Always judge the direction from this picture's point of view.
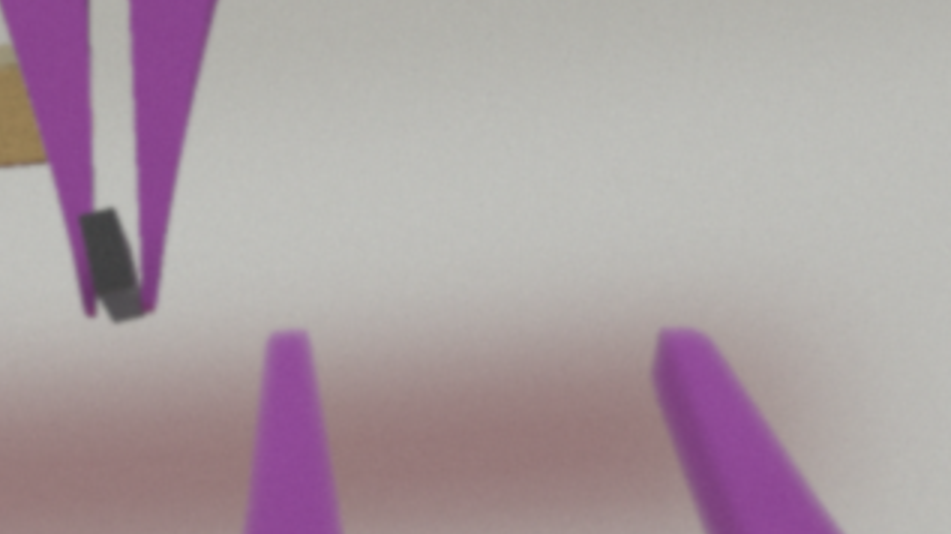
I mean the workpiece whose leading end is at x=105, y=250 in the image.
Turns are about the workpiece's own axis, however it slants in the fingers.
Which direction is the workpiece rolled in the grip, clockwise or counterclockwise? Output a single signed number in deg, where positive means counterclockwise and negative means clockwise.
9

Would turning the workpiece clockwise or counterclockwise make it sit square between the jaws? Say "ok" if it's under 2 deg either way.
Clockwise
